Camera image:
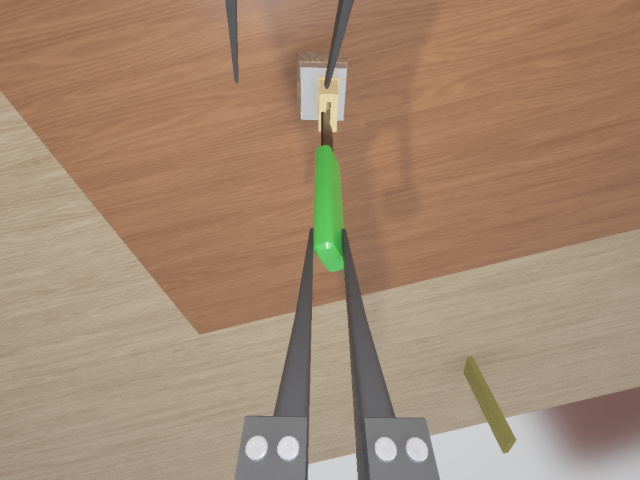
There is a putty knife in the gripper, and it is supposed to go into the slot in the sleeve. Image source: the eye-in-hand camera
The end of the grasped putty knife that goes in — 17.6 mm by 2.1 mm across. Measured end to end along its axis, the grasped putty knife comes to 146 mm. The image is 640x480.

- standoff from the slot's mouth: 11.0 mm
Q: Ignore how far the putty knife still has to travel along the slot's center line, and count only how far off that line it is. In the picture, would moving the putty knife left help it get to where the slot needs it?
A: No
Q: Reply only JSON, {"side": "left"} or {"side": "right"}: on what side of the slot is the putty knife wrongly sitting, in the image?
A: {"side": "left"}
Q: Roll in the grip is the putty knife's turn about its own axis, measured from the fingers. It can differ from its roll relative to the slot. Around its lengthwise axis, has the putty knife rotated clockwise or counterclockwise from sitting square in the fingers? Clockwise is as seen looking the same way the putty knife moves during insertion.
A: counterclockwise
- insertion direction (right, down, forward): [0.00, -0.67, 0.75]
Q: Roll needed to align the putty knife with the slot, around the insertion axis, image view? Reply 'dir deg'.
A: cw 25
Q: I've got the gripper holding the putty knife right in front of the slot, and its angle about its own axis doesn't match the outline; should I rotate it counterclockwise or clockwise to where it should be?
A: Rotate it 25° clockwise.
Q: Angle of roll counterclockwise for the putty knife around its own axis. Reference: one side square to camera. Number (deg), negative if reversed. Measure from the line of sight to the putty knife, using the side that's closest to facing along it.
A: 22
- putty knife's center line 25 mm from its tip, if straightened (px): (327, 130)
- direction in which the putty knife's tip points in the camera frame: [0.00, -0.74, 0.68]
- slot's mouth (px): (328, 113)
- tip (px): (326, 116)
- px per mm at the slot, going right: 1.2
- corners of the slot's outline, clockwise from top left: (326, 101), (331, 101), (329, 125), (325, 125)
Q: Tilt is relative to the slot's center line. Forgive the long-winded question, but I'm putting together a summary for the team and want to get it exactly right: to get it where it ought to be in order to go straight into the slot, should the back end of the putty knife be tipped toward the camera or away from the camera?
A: Toward
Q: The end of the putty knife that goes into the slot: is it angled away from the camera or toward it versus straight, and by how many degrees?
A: Toward the camera, 6°
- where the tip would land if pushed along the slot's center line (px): (326, 111)
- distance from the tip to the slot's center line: 2.5 mm
